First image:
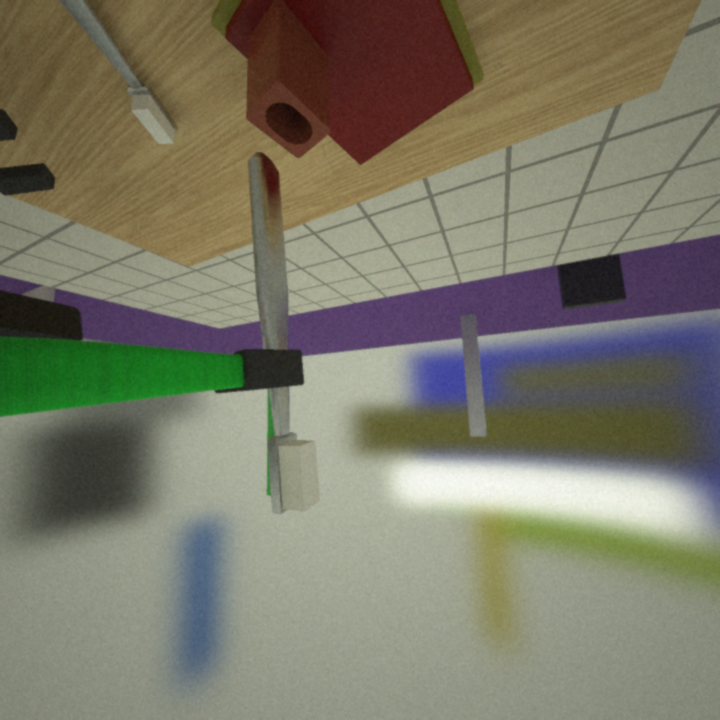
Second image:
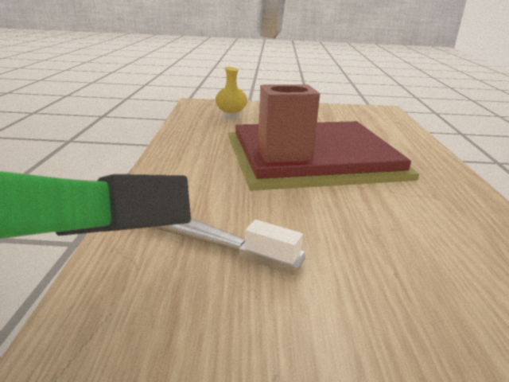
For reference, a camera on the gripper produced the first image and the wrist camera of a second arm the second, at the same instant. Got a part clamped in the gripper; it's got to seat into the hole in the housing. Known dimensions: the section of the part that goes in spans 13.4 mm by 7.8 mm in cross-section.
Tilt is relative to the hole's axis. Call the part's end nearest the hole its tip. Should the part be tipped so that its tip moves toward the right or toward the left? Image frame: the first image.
Its tip should move toward the right.
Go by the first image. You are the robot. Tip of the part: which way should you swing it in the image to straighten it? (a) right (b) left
a
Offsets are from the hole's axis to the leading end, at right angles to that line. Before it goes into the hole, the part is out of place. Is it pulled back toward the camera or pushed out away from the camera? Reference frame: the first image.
Pulled back
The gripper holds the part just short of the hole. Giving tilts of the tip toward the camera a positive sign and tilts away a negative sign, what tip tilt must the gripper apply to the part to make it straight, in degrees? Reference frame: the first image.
-3°
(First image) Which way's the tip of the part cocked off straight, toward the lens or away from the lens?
Toward
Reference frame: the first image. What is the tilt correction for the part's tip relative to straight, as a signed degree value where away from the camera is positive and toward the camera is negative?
+3°
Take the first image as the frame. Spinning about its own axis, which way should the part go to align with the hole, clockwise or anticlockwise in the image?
It should go anticlockwise.
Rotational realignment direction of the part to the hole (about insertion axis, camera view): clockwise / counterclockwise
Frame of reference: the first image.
counterclockwise
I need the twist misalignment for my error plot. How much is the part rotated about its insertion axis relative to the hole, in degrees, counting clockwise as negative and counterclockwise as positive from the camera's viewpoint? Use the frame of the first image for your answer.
-12°
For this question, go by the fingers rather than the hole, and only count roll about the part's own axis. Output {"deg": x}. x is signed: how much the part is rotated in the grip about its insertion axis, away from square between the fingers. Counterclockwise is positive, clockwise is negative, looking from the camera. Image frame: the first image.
{"deg": -12}
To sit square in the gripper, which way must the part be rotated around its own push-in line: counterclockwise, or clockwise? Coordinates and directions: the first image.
It must be rotated counterclockwise, by 12 degrees.
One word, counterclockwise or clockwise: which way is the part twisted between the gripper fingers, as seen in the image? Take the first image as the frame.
clockwise
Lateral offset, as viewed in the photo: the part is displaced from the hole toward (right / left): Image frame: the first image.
Left
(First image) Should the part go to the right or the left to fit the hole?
It should go to the right.
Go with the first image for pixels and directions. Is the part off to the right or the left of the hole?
It's off to the left.
